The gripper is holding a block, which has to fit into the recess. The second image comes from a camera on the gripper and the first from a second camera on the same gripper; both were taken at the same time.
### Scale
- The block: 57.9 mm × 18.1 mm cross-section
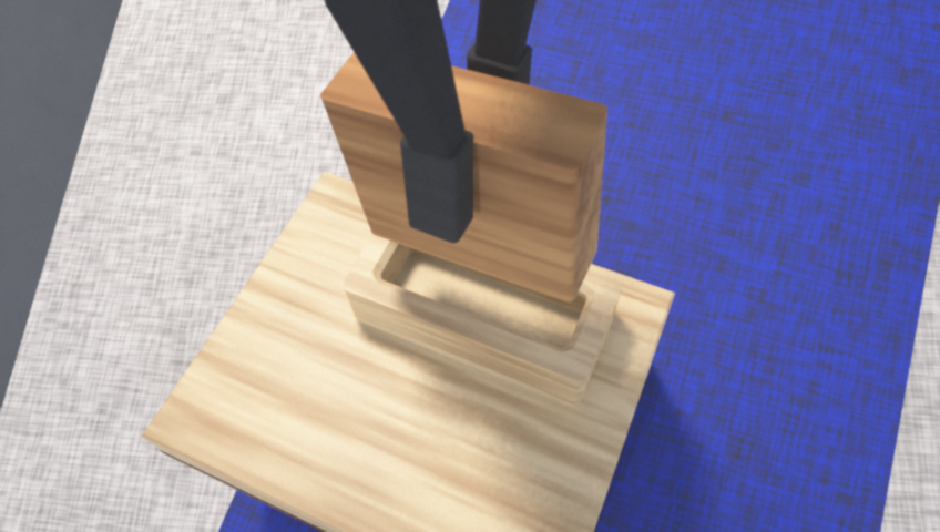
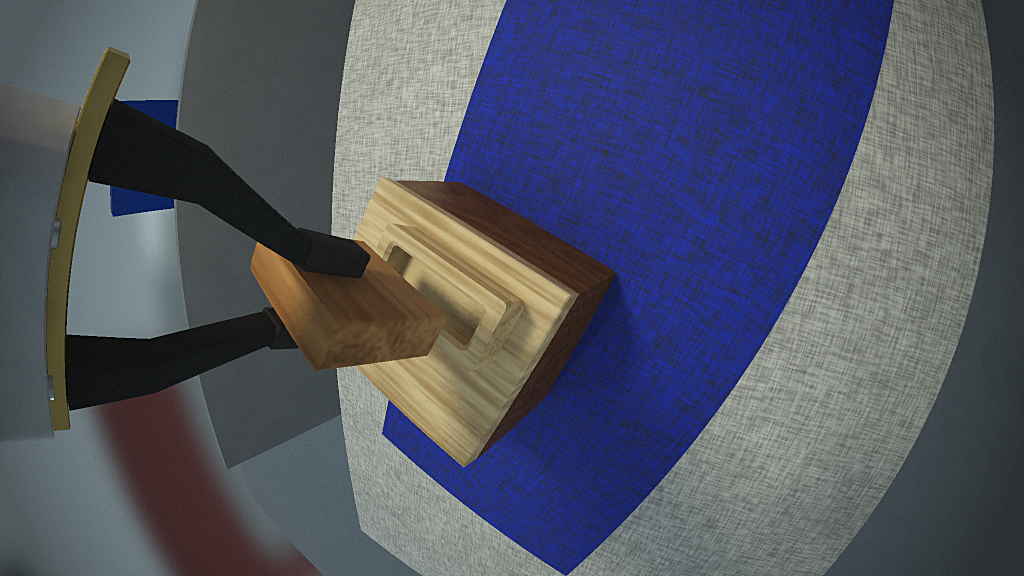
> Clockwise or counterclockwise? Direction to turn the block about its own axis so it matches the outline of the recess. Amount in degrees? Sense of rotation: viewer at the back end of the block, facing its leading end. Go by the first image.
counterclockwise, 1.5 degrees
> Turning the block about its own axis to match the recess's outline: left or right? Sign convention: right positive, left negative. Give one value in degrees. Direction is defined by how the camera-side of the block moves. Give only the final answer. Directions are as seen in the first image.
1.5
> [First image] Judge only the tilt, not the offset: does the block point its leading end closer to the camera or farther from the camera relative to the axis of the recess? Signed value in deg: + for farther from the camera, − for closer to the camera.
-2.5
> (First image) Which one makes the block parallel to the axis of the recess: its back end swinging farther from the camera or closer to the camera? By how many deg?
closer, 2.5 degrees
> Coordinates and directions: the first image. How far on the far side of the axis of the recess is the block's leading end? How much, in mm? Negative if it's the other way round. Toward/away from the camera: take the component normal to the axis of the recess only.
-0.1
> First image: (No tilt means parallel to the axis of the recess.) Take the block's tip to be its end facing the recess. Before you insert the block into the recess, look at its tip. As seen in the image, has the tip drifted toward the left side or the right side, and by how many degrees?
The right side, 3.8 degrees
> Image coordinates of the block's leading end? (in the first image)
(480, 239)
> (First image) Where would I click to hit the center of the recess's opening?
(481, 283)
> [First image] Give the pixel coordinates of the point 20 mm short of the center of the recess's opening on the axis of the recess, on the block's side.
(480, 245)
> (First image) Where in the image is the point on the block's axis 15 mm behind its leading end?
(474, 203)
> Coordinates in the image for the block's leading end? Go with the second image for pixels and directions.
(390, 294)
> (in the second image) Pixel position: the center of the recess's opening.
(425, 292)
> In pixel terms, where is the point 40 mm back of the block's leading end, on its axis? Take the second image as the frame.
(305, 290)
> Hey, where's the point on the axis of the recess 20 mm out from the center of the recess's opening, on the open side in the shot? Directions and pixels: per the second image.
(395, 293)
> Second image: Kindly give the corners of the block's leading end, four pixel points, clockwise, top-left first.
(362, 239), (448, 317), (426, 357), (346, 275)
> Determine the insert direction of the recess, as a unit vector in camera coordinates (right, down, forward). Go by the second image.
[0.42, -0.01, 0.91]
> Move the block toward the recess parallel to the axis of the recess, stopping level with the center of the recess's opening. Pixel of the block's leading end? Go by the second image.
(425, 293)
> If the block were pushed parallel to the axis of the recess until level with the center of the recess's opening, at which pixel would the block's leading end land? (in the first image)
(482, 283)
